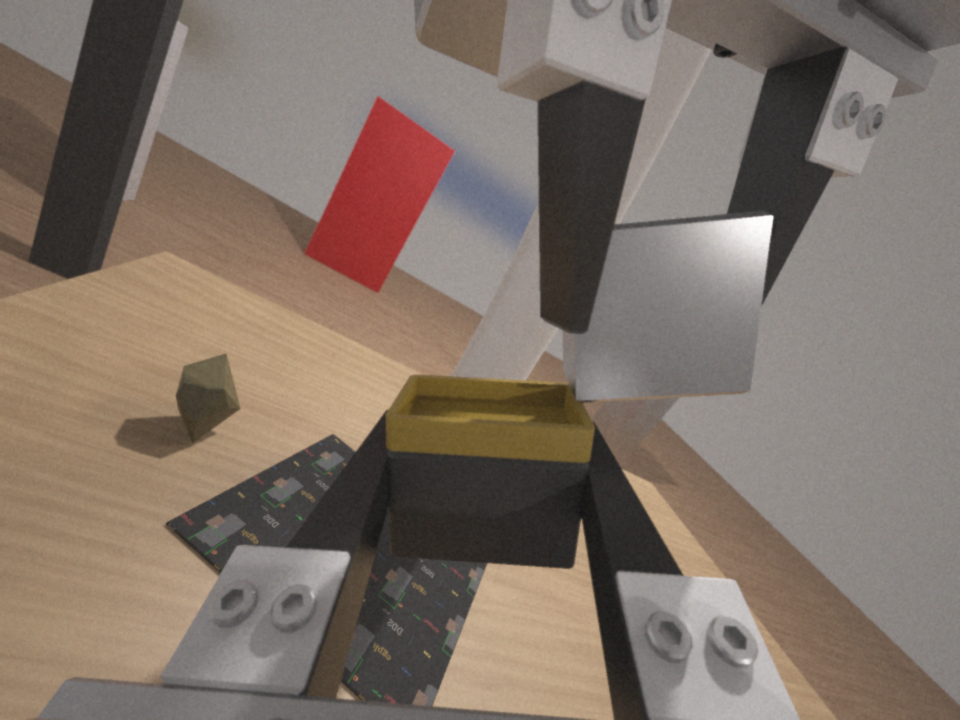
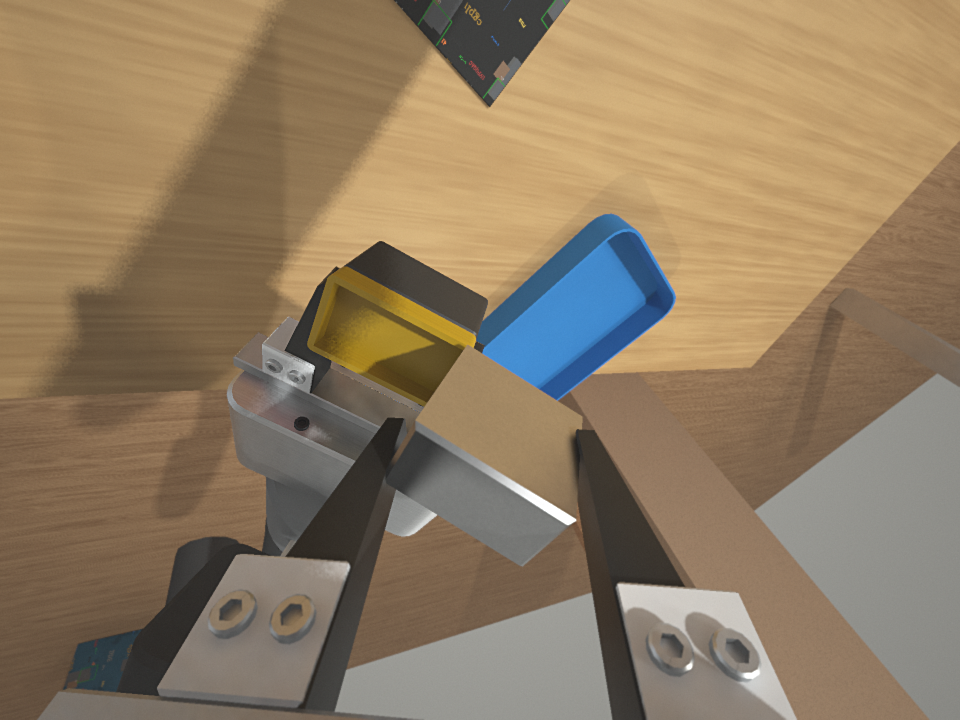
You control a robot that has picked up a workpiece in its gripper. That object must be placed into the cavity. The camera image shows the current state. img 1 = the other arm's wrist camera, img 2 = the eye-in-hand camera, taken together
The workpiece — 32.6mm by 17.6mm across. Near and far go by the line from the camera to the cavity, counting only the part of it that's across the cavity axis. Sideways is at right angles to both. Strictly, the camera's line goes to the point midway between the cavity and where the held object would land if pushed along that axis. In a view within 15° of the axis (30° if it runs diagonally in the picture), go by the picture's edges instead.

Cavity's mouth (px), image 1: [490, 398]
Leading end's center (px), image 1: [646, 383]
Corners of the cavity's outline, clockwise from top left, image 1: [416, 376], [566, 385], [584, 425], [395, 414]
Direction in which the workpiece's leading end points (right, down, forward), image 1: [0.09, 0.95, 0.30]
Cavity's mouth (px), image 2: [387, 348]
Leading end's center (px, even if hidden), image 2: [507, 403]
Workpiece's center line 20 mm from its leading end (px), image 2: [488, 454]
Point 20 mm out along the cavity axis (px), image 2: [354, 394]
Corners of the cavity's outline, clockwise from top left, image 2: [334, 282], [465, 351], [432, 405], [313, 345]
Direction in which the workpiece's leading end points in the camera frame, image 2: [0.26, -0.45, 0.86]
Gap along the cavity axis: 3.4 mm
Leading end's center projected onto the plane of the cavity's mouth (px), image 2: [508, 395]
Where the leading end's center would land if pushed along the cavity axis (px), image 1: [643, 398]
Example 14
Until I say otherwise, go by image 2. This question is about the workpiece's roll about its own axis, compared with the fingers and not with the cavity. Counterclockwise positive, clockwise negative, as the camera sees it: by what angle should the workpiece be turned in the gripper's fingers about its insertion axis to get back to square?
27°
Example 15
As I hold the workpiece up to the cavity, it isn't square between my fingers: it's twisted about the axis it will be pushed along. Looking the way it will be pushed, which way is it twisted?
Clockwise
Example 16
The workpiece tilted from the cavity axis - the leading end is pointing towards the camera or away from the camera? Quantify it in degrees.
1 deg away
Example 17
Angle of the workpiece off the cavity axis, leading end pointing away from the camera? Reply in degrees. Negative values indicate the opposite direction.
1
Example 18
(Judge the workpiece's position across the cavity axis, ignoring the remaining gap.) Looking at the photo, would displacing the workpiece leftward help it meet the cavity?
Yes
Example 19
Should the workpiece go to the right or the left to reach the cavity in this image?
The left
